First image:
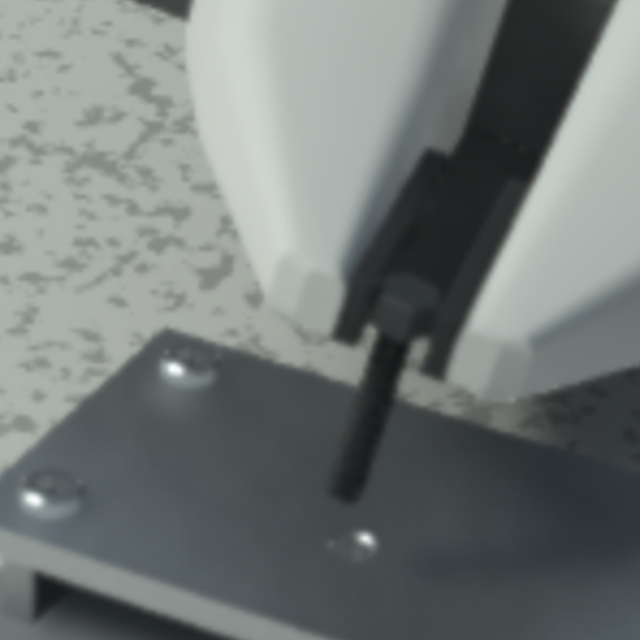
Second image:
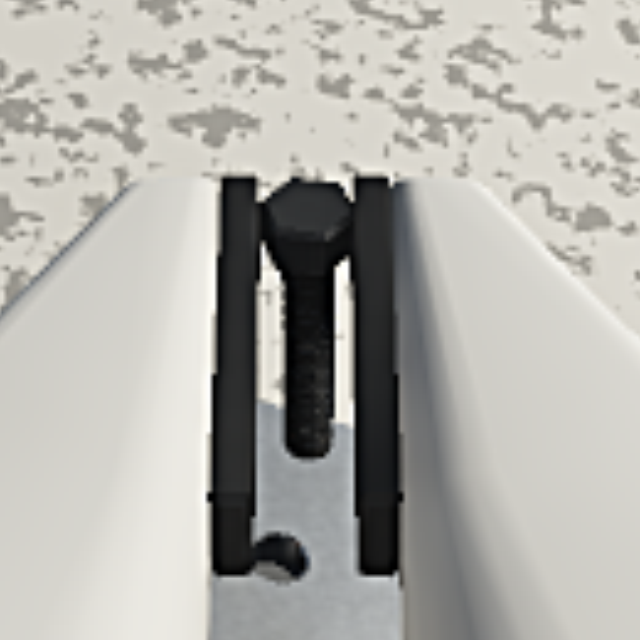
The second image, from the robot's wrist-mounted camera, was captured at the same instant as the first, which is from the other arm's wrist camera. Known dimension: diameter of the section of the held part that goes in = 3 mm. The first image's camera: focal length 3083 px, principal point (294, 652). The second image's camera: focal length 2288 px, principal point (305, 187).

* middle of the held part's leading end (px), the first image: (342, 493)
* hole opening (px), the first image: (352, 547)
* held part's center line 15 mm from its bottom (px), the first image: (395, 334)
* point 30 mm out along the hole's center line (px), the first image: (378, 209)
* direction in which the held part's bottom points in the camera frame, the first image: [-0.25, 0.75, 0.61]
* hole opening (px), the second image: (278, 557)
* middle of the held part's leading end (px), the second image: (308, 443)
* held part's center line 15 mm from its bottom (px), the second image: (308, 259)
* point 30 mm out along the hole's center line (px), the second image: (394, 188)
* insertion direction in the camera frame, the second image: [-0.20, 0.73, 0.65]
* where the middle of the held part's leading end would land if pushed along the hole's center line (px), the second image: (284, 518)
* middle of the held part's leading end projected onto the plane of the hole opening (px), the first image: (337, 567)
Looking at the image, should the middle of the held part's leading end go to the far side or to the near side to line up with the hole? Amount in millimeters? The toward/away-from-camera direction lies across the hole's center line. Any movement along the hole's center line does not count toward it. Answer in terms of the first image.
far side, 2.9 mm
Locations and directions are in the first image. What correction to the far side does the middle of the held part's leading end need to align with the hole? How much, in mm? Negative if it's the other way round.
2.9
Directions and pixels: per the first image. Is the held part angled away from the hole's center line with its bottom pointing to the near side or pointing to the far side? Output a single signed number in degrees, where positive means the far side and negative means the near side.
2
